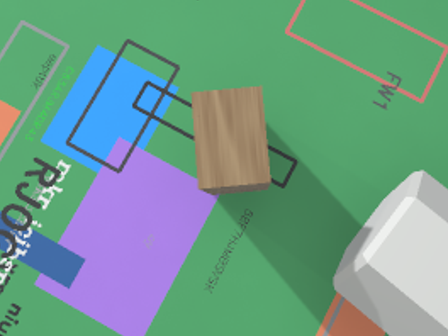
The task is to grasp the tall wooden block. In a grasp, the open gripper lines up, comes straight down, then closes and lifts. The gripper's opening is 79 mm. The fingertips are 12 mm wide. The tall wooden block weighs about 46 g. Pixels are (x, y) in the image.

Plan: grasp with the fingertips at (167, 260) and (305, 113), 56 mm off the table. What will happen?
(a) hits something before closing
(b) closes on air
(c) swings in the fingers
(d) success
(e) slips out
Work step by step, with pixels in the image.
Way in: clear.
The fingers overlap it by 27 mm from their tips.
They meet a corner or a slope.
That's too steep for friction to hold.
Answer: e
